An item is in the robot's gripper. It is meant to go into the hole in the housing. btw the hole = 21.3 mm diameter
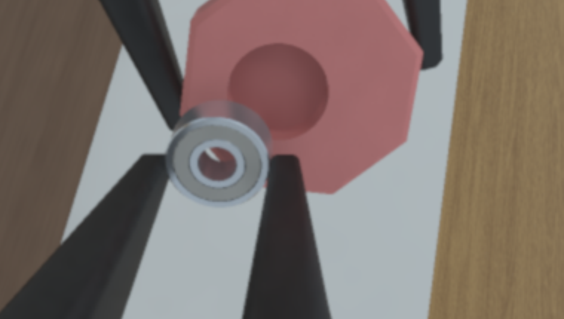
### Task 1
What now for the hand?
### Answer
Swing the item's tail end 3.5 degrees right and 9.2 degrees towards the camera, pivoting on its leading end. Move the item 10.4 mm right and 11.2 mm towards the camera. Then push it straight in.
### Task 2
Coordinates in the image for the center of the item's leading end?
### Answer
[222, 144]
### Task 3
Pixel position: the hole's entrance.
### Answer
[278, 92]
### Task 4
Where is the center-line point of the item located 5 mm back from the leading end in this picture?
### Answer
[219, 157]
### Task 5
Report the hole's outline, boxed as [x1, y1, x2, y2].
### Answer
[227, 43, 328, 140]
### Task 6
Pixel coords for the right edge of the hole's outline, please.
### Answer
[328, 97]
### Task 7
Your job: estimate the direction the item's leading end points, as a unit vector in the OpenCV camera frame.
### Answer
[-0.03, -0.40, 0.92]
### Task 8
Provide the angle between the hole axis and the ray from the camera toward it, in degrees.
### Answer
16.3
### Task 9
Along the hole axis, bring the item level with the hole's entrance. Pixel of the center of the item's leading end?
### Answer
[223, 139]
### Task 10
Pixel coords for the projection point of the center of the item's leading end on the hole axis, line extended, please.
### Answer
[278, 97]
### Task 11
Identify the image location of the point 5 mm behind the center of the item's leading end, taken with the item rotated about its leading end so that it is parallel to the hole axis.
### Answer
[221, 153]
